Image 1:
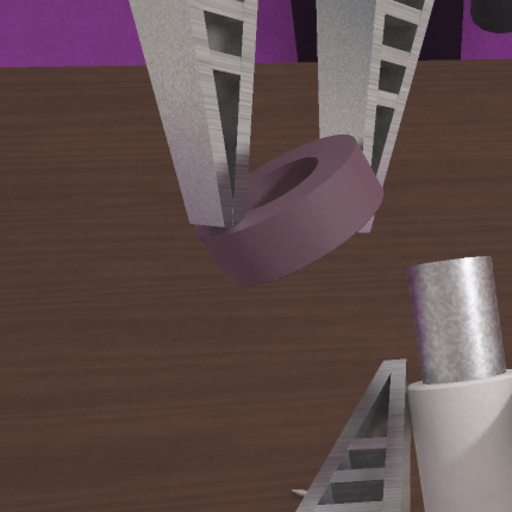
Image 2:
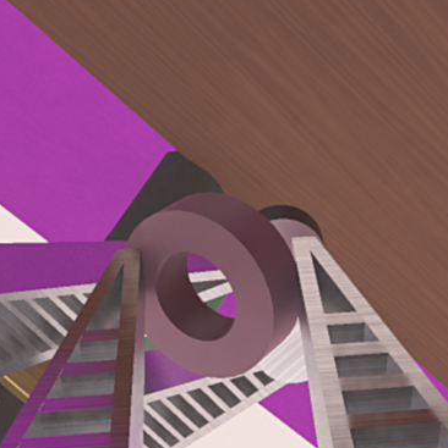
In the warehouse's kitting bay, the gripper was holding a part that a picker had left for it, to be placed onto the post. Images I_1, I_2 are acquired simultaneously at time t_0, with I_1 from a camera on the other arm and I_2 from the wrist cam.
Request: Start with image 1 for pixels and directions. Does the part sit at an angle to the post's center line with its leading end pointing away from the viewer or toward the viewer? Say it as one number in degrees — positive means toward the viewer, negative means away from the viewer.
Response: -26
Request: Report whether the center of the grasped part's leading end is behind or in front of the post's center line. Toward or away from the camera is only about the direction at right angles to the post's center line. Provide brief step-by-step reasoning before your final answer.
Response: Image 1: leading end at (305, 232), post at (448, 262)
Image 2: leading end at (225, 275), post at (293, 350)
Let g be the gap along the axis, d the offset away from image 1's camera, and s the offset to the right in image 1
s ≈ -27.4 mm
In image 1 it looks 9.5 mm out along the axis: 1.0 g - 0.05 d = 9.5
In image 2 it looks -11.9 mm across the axis (right is positive): 0.81 d + 0.59 s = -11.9
Solving: g = 9.8 mm, d = 5.3 mm
=> behind
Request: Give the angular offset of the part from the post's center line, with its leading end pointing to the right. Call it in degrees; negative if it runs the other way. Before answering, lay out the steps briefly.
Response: Leading end at (305, 232)
10 mm back along its center line: (278, 189)
If it were straight, that would be at (297, 182)
The difference has a component of 18.2 px to the left
At about 5.14 px/mm, that's 18.2 / 5.14 = 3.5 mm
Its back end leans asin(3.5 / 10) = 20° that way, so its leading end points to the right
=> 20
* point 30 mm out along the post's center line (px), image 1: (426, 107)
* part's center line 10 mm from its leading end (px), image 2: (198, 294)
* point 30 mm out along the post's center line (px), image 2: (302, 425)
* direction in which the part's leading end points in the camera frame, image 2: [0.52, -0.41, 0.75]
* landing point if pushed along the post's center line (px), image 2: (225, 256)
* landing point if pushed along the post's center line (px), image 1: (313, 280)
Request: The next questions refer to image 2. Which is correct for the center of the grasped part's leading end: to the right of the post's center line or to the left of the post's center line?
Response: left
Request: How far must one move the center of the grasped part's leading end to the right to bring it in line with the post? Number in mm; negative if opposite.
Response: 13.4
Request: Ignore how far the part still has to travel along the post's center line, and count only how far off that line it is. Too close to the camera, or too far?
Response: Too close.
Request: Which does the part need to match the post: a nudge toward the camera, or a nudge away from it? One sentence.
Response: It needs a nudge away from the camera.
